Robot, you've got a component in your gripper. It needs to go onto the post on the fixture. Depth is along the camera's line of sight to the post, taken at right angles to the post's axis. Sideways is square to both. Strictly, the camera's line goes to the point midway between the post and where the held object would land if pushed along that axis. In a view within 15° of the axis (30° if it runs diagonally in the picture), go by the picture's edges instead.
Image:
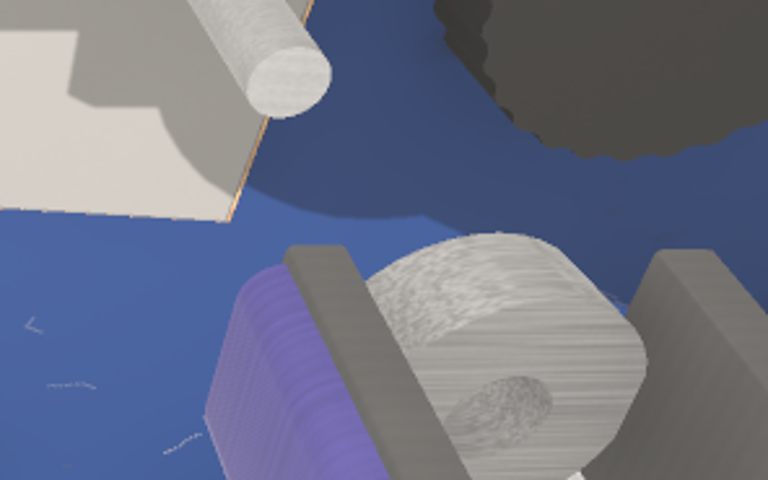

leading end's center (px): (439, 345)
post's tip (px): (288, 82)
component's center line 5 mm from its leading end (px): (467, 381)
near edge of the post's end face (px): (271, 55)
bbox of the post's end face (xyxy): [247, 46, 331, 117]
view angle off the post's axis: 39°
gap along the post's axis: 39.9 mm
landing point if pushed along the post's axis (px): (293, 118)
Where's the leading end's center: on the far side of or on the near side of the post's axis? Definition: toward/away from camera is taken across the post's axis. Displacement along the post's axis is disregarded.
far side
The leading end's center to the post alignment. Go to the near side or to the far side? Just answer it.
near side
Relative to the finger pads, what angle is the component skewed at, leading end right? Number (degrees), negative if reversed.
-8
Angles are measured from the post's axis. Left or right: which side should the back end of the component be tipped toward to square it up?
Left
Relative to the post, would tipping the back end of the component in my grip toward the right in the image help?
No
